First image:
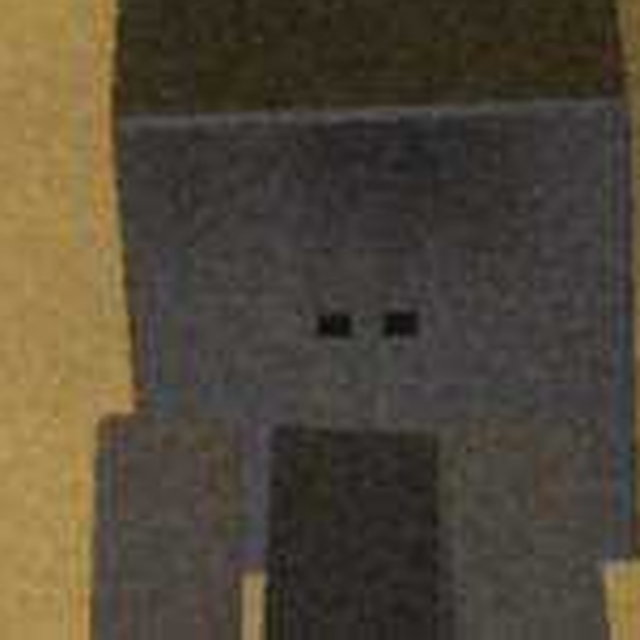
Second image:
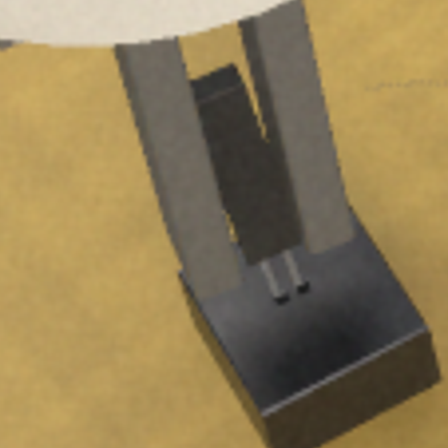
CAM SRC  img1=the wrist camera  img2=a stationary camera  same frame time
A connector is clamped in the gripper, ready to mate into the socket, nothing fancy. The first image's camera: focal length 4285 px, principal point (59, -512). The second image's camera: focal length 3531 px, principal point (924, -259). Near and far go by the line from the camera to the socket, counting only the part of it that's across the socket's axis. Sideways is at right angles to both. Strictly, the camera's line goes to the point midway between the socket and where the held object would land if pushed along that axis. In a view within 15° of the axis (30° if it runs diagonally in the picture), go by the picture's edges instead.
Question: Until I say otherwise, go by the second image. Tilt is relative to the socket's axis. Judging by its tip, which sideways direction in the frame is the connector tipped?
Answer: Right
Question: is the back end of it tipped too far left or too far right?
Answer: left
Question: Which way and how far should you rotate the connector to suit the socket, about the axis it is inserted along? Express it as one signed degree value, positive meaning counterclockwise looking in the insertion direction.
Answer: +6°
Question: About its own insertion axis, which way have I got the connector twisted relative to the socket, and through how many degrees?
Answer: Clockwise, through 6 degrees.
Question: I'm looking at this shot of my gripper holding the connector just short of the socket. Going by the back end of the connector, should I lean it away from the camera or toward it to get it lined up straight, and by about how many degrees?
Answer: Toward the camera, 3°
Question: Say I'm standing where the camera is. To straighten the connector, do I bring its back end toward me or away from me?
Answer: Toward
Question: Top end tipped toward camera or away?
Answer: away
